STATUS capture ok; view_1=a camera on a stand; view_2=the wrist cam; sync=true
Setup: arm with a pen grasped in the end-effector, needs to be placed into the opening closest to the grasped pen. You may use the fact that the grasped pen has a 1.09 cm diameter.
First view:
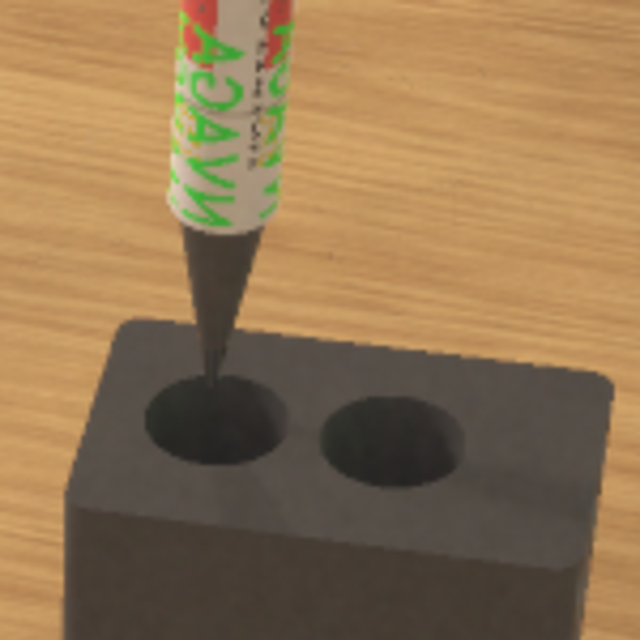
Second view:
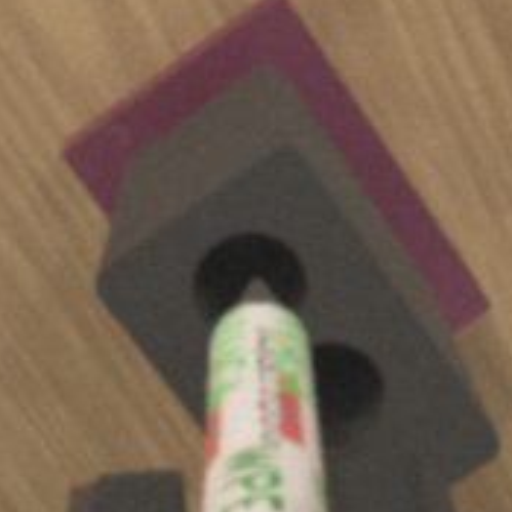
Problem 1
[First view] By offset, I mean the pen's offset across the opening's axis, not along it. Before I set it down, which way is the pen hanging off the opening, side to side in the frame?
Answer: Left

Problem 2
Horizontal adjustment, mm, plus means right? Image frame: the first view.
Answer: 0.9 mm

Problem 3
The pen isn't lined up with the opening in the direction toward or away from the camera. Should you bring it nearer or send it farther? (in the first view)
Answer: Nearer

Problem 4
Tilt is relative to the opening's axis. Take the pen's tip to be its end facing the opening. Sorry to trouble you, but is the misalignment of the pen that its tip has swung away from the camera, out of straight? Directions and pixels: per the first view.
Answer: Yes

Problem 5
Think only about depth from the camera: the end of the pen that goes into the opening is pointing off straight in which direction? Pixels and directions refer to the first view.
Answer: Away from the camera

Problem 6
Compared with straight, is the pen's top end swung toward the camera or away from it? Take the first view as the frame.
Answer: The top end is swung toward the camera.
